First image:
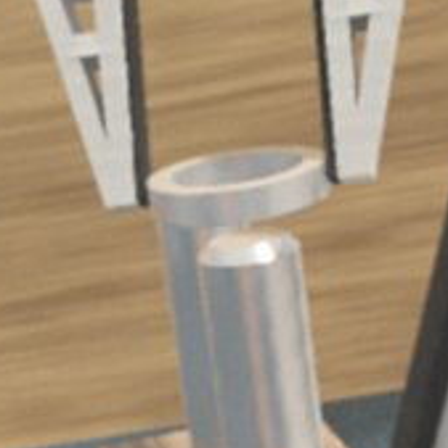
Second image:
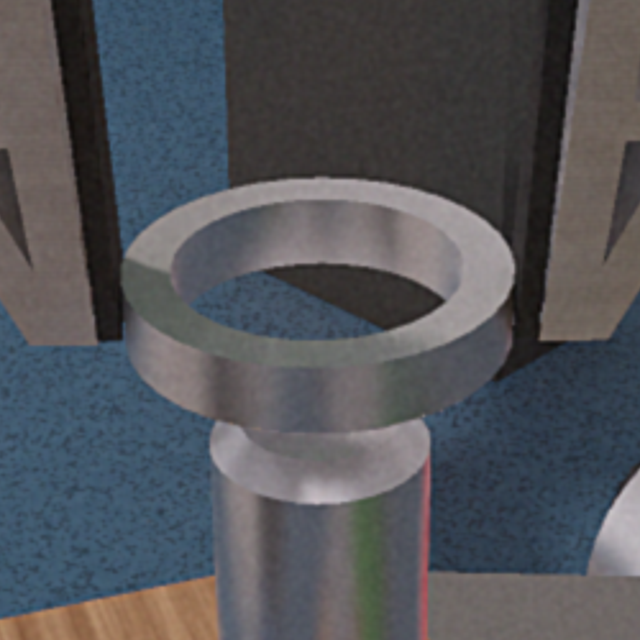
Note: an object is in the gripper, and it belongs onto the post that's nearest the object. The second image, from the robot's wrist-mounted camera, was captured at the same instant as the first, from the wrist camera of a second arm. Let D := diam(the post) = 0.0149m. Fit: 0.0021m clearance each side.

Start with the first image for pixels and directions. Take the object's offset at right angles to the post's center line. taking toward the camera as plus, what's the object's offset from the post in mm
+1 mm
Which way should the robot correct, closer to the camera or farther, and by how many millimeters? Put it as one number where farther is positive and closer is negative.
+1 mm
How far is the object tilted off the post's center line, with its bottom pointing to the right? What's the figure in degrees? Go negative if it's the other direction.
-0.3
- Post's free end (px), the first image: (246, 237)
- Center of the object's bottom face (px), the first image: (240, 203)
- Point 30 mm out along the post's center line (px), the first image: (218, 31)
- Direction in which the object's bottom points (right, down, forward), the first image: [0.18, 0.91, 0.37]
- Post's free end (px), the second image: (319, 415)
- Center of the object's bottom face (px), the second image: (318, 332)
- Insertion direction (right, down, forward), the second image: [0.02, 0.87, 0.49]
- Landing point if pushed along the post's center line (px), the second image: (318, 403)
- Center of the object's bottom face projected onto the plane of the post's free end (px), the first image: (245, 240)
